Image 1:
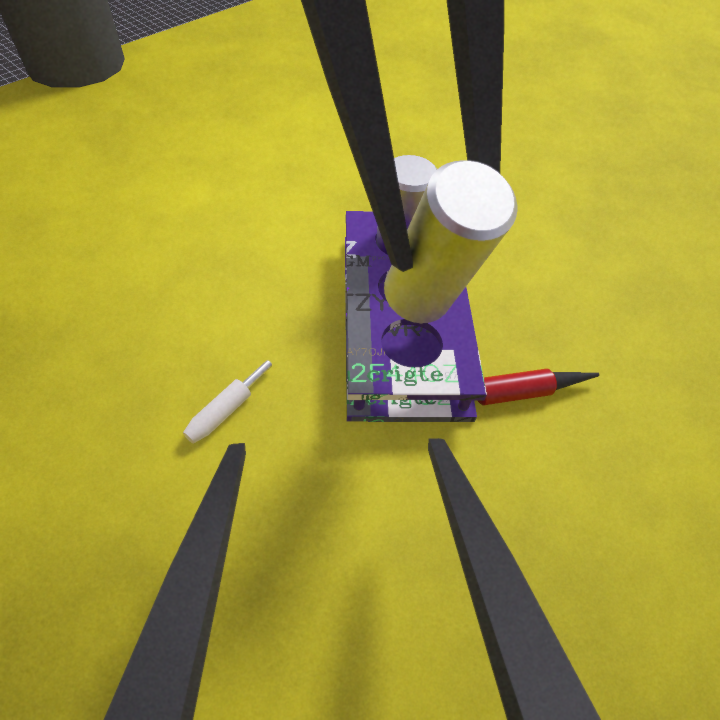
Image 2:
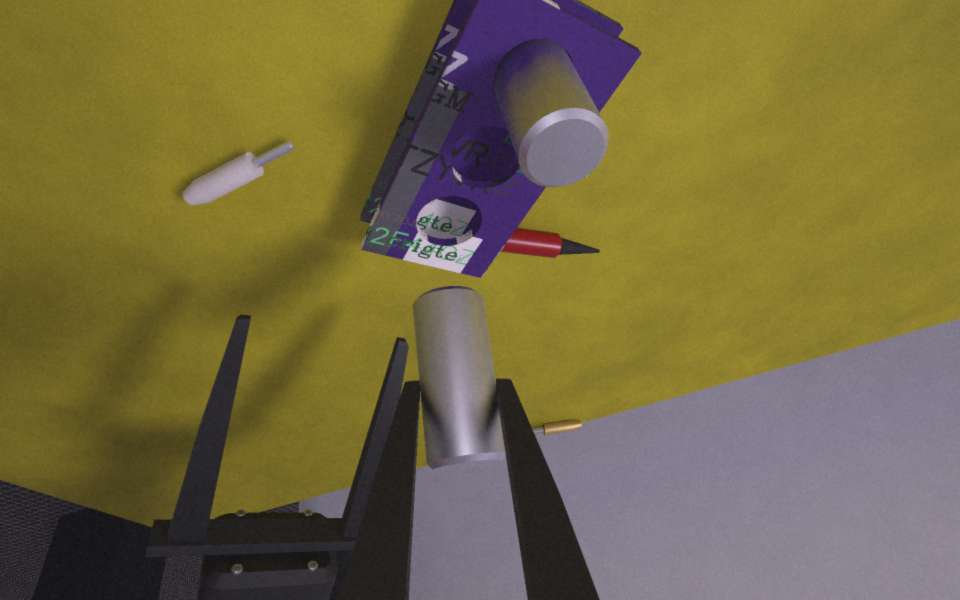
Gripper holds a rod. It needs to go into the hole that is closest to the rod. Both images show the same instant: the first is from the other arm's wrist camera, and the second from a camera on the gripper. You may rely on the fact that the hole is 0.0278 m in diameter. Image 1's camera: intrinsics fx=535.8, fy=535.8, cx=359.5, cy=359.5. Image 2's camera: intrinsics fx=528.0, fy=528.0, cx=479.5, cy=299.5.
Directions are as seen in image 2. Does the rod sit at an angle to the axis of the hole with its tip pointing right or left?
Right

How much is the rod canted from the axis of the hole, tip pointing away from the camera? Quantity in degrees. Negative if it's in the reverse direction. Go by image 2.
-17

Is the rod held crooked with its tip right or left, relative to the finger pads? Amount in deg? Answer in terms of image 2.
Left, 5 degrees

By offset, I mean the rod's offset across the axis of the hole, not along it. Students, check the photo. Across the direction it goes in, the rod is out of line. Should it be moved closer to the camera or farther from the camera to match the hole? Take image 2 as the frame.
Closer

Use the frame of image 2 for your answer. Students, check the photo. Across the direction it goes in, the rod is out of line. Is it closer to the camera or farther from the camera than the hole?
Farther

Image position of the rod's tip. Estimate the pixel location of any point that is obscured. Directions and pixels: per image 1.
x=417, y=293

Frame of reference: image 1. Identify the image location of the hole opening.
x=412, y=342

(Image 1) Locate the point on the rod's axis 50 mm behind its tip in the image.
x=461, y=217

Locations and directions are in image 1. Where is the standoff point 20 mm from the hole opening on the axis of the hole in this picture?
x=417, y=313

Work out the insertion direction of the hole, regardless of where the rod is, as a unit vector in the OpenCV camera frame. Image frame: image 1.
[-0.04, 0.58, 0.81]

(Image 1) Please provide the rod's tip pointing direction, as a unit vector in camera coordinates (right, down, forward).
[-0.17, 0.34, 0.93]

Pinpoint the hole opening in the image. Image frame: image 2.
x=449, y=222

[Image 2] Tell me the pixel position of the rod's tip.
x=447, y=298

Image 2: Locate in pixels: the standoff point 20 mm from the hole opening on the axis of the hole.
x=455, y=256

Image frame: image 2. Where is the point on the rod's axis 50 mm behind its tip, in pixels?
x=463, y=432

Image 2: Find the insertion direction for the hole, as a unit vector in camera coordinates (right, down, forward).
[-0.16, -0.77, 0.62]

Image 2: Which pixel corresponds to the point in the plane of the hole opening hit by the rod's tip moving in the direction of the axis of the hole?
x=437, y=229

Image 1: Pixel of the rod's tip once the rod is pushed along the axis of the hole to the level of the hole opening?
x=405, y=352
